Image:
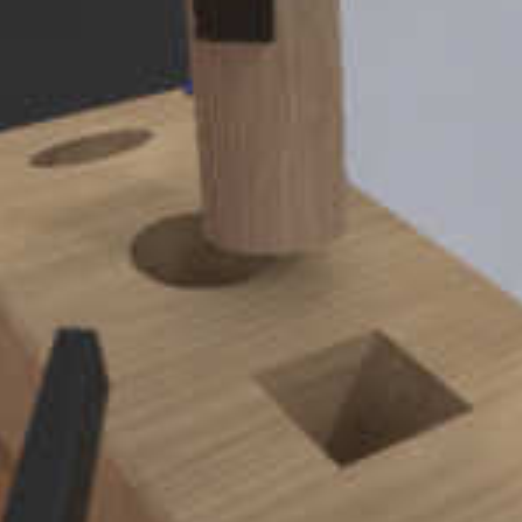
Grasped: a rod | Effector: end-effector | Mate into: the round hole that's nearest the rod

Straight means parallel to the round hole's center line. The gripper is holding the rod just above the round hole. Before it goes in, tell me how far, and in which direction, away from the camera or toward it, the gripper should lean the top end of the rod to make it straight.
9 degrees, toward the camera
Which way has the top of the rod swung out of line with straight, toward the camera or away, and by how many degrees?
Away from the camera, 9°
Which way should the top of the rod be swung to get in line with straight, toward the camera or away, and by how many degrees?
Toward the camera, 9°
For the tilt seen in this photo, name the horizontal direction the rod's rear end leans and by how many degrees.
Left, 3°
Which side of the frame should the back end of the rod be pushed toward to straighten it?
Right
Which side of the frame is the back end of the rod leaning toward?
Left
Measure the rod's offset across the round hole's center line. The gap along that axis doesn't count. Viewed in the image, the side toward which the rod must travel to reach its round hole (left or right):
Left
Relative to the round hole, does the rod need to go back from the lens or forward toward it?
Back from the lens, 6.5 mm.
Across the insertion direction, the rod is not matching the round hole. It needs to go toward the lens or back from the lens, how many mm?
Back from the lens, 6.5 mm.
